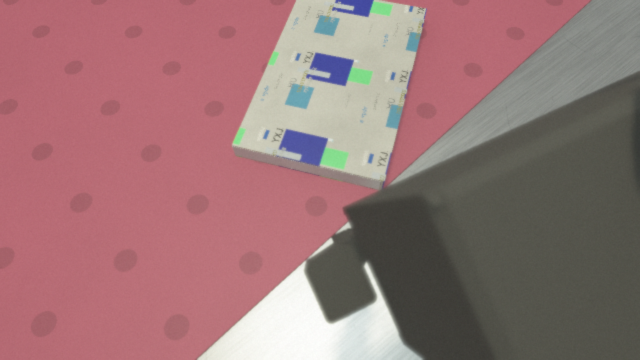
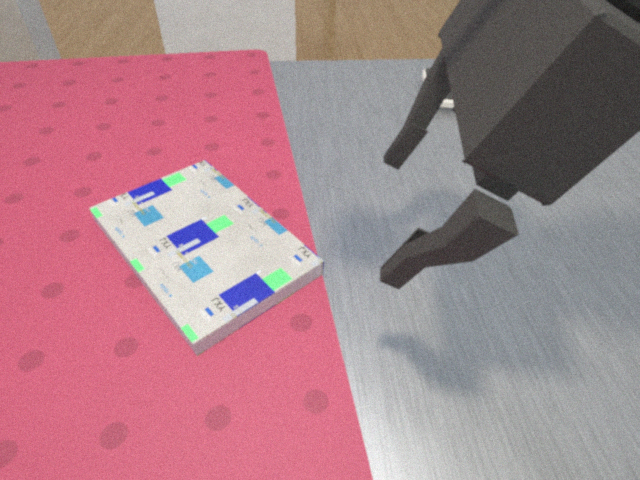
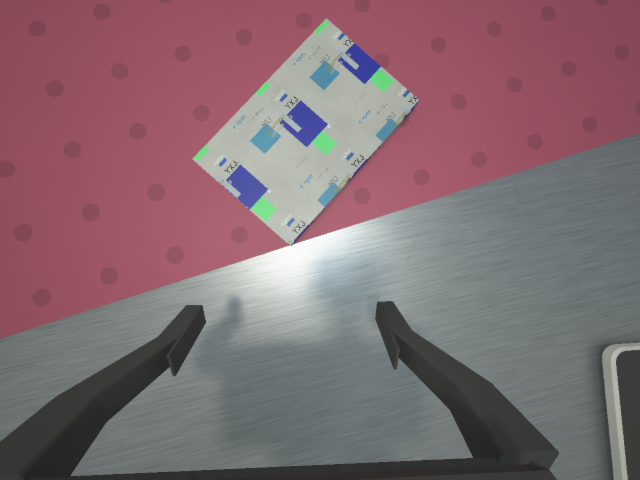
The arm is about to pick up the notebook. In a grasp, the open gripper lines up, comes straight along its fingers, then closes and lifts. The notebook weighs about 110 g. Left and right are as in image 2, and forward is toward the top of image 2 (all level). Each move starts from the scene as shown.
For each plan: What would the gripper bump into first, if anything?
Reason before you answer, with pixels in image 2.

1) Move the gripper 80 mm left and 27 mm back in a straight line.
Path of the gripper's tip: (390, 212) to (234, 245)
Height above the table: 52 mm to 52 mm
Nothing is in the way.
Answer: Nothing

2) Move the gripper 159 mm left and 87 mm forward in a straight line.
Path of the gripper's tip: (390, 212) to (141, 123)
Height above the table: 52 mm to 52 mm
Nothing is in the way.
Answer: Nothing
